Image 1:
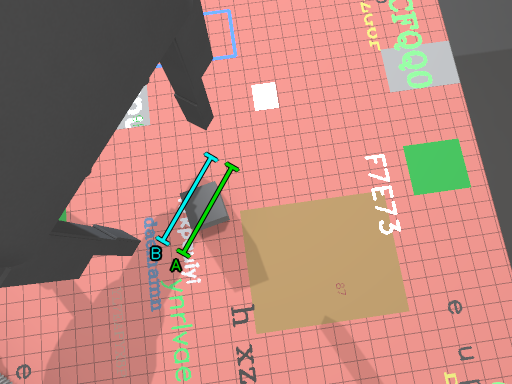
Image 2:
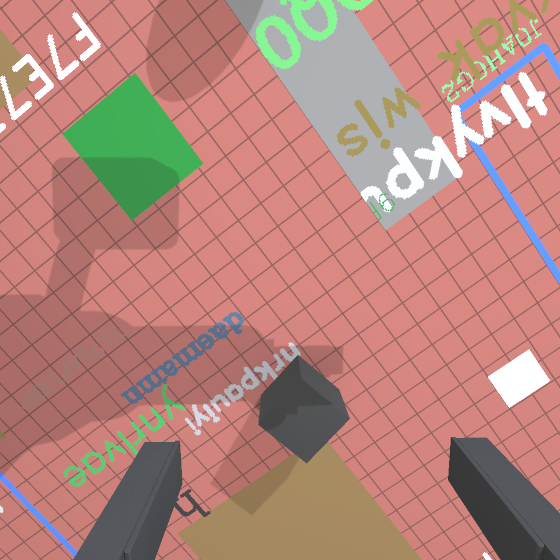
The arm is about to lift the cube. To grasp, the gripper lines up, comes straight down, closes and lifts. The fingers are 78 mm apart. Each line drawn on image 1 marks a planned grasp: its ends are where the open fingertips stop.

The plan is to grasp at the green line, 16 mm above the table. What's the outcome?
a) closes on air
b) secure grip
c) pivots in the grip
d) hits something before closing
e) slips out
b
